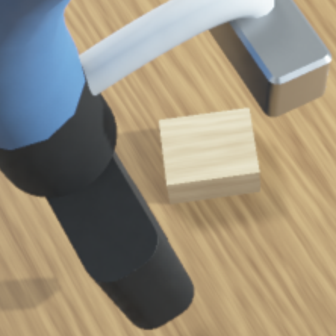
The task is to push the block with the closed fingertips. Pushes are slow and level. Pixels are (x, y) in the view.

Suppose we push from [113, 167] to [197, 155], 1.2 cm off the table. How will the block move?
It slides along with almost no turn.
